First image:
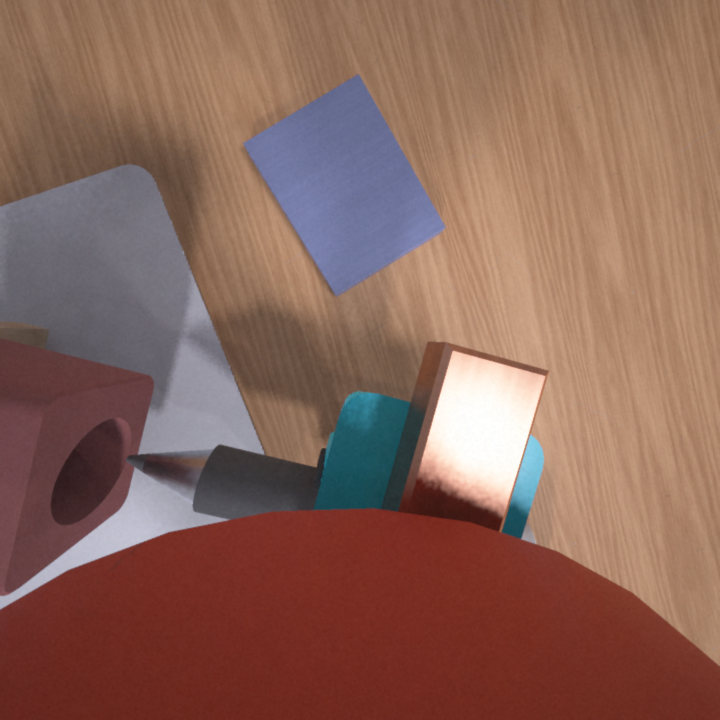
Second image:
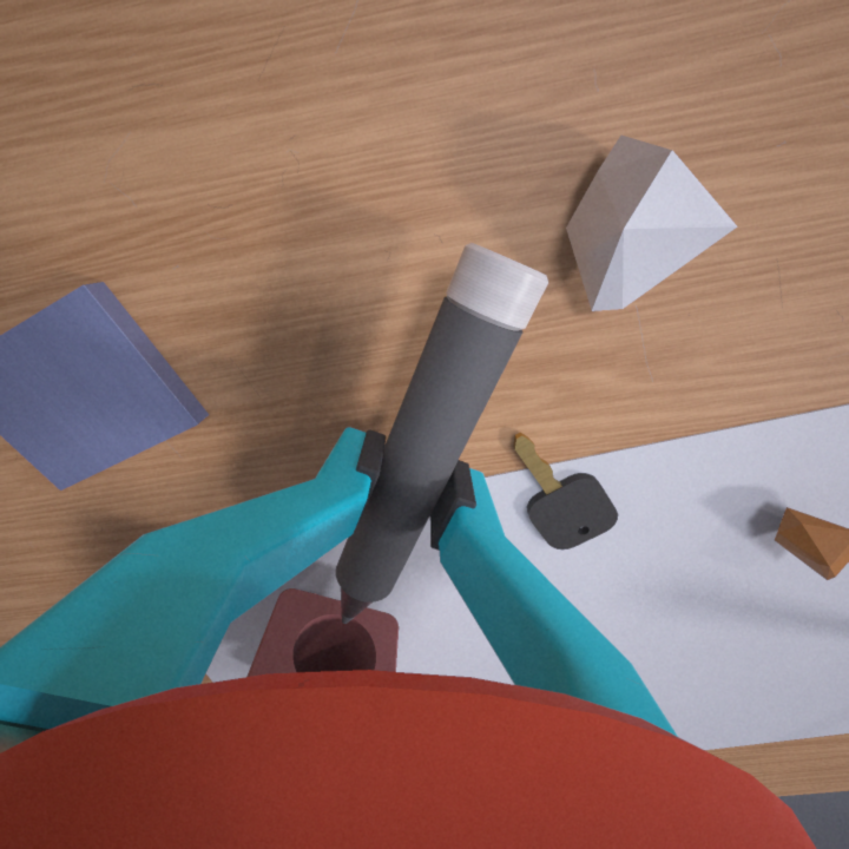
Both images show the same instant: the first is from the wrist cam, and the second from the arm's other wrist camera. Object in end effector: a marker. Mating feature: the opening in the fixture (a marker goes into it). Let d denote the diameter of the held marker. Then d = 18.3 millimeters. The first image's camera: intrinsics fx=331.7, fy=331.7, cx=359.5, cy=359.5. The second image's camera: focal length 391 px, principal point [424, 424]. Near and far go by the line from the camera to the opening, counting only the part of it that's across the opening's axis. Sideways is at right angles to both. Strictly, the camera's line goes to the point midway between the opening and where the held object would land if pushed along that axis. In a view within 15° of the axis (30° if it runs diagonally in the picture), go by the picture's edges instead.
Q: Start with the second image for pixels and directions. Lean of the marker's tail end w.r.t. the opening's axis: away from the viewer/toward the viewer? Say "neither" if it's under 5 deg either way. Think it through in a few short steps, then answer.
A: If it were straight, the marker would be seen about 37° from end-on
It's seen about 37° from end-on
Its tail end leans 37 - 37 = 0°
Answer: neither
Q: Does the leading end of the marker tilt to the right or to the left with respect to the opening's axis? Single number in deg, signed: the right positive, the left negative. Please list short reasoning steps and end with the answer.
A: Leading end at [344, 621]
50 mm back along its center line: [396, 506]
If it were straight, that would be at [396, 506]
The difference has a component of 0.0 px to the right
At about 3.69 px/mm, that's 0.0 / 3.69 = 0.0 mm
Its tail end leans asin(0.0 / 50) = 0° that way
Answer: 0
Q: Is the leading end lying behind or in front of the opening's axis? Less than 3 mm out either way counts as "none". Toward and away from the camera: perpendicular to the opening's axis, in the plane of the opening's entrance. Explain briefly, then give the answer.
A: The second image: leading end at [344, 621], opening at [336, 652]
The first image: leading end at [128, 458], opening at [96, 468]
Let g be the gap along the axis, d the offset away from the second image's camera, and s the offset to the right in the second image
s ≈ -1.6 mm
In the second image it looks 8.8 mm out along the axis: 0.55 g + 0.83 d + 0.01 s = 8.8
In the first image it looks 5.5 mm out along the axis: 0.89 g + 0.44 d + 0.13 s = 5.5
Solving: g = 1.7 mm, d = 9.5 mm
Answer: behind
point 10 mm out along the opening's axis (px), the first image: [137, 478]
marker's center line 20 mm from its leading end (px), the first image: [200, 475]
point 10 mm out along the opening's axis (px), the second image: [345, 632]
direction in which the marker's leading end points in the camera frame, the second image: [-0.37, 0.83, 0.42]
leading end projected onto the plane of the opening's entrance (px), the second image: [343, 624]
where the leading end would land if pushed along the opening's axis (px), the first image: [121, 456]
